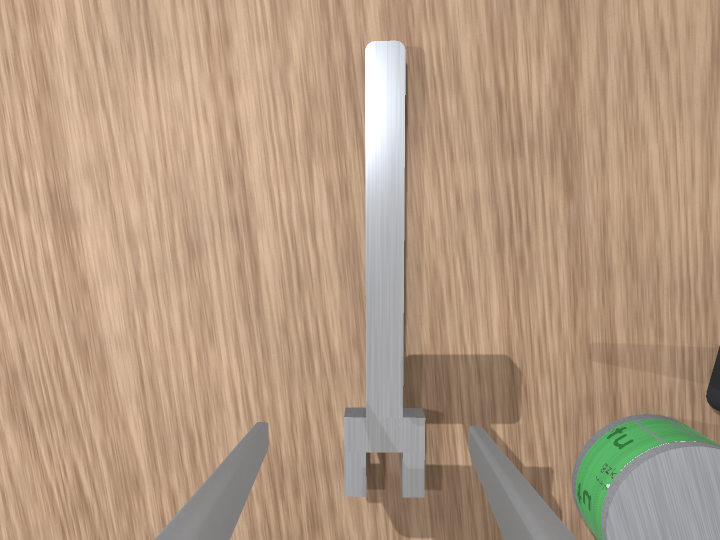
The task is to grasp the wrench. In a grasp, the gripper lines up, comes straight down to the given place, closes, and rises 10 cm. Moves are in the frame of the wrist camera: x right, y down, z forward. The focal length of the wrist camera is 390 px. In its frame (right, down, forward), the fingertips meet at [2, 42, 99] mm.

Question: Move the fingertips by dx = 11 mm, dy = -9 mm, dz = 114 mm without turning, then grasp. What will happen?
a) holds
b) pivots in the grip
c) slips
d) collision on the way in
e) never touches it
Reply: e
